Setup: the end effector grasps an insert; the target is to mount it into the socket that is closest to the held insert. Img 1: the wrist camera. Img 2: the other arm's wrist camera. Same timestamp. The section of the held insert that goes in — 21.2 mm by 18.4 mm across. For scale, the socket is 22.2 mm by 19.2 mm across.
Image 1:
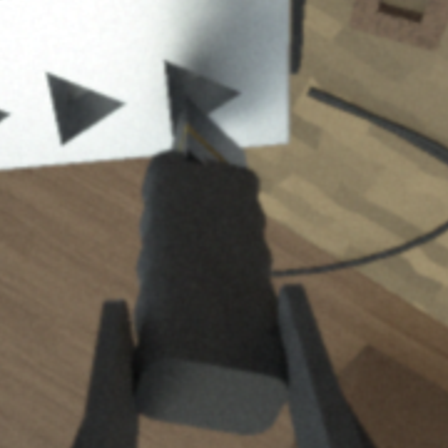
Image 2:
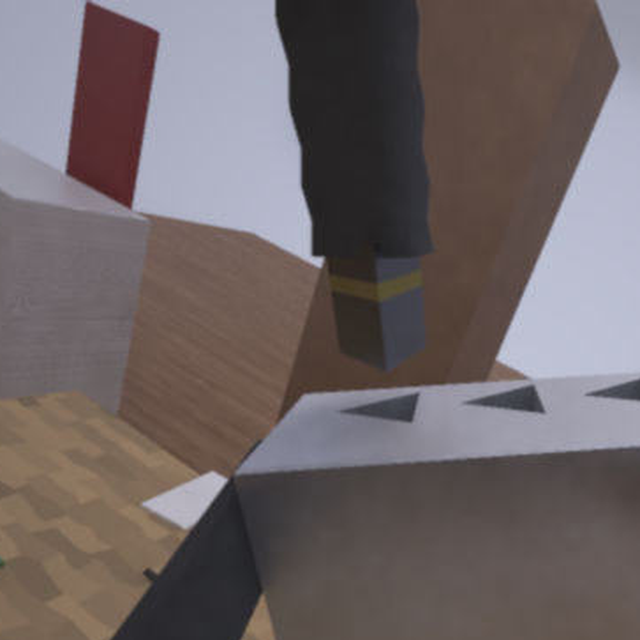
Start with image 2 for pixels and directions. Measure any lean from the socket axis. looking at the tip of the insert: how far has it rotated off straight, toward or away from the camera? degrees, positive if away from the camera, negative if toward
+2.8°
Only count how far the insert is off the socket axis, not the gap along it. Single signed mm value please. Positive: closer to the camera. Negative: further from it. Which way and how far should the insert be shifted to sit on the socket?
5.3
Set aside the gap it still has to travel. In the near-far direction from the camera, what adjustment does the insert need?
Move it nearer the camera.
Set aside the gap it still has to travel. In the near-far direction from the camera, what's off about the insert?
It's too far from the camera.
